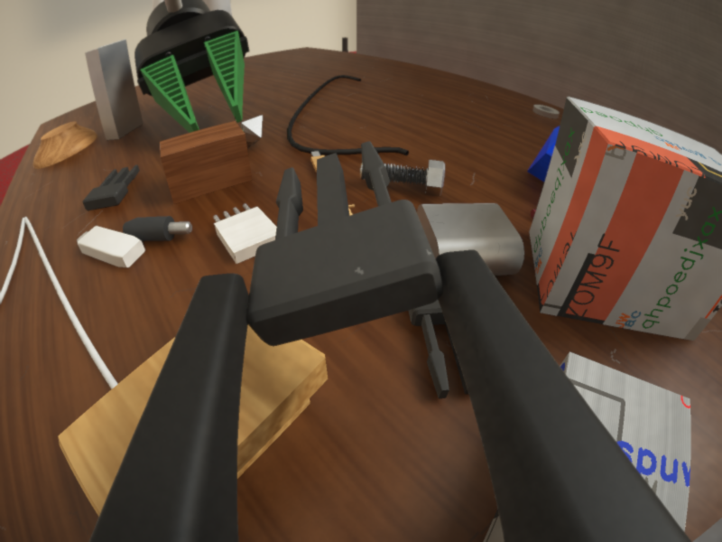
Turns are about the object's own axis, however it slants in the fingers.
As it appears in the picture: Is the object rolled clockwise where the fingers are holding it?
No
